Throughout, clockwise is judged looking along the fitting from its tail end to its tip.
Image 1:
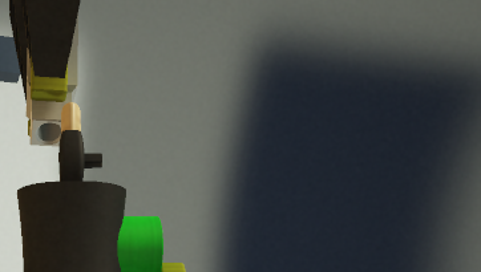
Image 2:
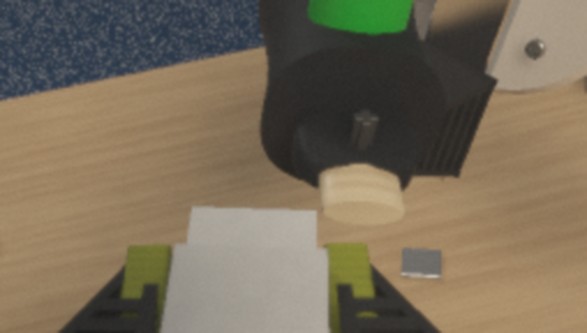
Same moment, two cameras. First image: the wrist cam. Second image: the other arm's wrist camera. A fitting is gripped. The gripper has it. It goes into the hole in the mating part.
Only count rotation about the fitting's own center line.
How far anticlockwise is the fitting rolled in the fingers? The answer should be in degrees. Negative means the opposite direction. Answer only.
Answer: 0
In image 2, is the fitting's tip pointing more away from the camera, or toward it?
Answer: Toward
